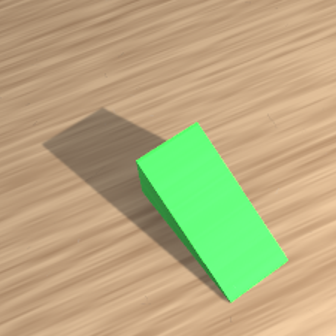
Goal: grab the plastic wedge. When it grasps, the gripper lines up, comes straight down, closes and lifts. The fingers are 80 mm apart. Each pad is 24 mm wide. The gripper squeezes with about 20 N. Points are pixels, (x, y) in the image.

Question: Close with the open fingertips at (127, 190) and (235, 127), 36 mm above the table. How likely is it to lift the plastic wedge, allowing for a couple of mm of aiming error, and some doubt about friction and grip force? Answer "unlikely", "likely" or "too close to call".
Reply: likely
